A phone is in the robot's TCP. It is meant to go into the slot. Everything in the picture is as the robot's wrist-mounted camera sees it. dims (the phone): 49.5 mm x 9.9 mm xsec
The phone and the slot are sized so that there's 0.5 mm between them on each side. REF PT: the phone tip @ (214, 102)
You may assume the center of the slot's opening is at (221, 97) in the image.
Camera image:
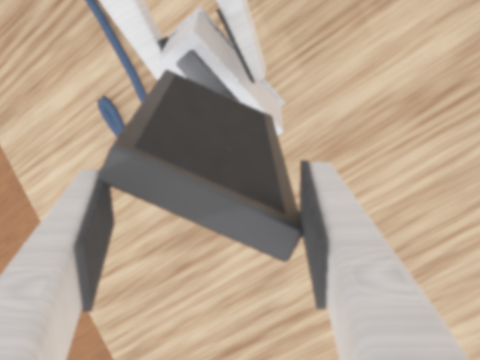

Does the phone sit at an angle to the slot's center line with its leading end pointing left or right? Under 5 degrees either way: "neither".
neither

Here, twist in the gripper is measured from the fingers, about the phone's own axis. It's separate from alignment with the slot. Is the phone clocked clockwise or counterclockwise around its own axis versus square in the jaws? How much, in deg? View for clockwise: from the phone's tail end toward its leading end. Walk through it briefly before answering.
Across its leading end, its midline runs from (162, 79) to (266, 125)
Square in the fingers, that would run from (158, 104) to (272, 100)
So it's rolled about 26° clockwise
So: clockwise, 26 degrees

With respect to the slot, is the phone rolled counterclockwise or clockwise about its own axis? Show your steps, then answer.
Across its leading end, its midline runs from (162, 79) to (266, 125)
Matched to the slot, that would run from (176, 59) to (252, 144)
So it's rolled about 24° counterclockwise
So: counterclockwise

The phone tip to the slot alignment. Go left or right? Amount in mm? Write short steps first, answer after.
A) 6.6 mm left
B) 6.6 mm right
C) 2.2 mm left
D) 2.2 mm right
Leading end at (214, 102), slot at (221, 97)
Gap along the axis ≈ 21.1 mm
Pushed straight in, it lands at (217, 87)
Its miss has a component of 5.0 px left
Scale that way ≈ 2.25 px/mm
Offset = 5.0 / 2.25 = 2.2 mm
So: D

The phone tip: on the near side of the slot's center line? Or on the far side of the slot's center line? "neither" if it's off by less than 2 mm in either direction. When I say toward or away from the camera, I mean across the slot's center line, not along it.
near side

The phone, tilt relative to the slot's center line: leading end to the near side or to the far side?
far side

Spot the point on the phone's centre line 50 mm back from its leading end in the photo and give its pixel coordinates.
(211, 127)

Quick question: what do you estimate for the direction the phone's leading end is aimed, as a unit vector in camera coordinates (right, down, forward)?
[0.10, -0.30, 0.95]

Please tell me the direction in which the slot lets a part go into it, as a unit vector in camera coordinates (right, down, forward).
[0.12, -0.43, 0.89]

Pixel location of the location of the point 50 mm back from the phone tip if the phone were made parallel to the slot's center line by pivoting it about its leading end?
(207, 146)
